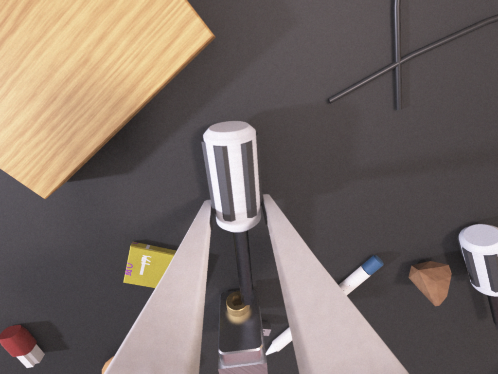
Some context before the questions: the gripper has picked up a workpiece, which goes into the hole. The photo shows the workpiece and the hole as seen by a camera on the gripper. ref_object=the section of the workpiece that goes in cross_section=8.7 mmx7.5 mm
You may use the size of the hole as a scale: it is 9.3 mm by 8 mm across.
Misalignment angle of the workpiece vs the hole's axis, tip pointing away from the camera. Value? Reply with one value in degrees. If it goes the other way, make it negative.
0
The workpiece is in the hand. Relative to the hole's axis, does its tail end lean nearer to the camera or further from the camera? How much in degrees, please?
0 degrees
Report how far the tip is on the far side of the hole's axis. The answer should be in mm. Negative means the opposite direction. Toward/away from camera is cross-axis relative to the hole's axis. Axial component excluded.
-2.8
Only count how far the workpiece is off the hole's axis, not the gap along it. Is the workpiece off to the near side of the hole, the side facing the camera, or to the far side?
near
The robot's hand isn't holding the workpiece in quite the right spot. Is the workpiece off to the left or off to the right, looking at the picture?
It's off to the right.
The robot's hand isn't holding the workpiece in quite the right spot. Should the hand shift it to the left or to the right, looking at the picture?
It should shift it to the left.
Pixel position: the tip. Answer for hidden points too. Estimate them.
(247, 300)
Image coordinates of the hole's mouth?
(237, 300)
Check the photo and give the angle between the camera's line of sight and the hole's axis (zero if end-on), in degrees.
39 degrees
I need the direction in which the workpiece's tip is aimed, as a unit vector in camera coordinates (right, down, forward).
[0.07, 0.89, 0.46]
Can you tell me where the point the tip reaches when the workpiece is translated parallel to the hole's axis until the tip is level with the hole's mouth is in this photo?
(247, 302)
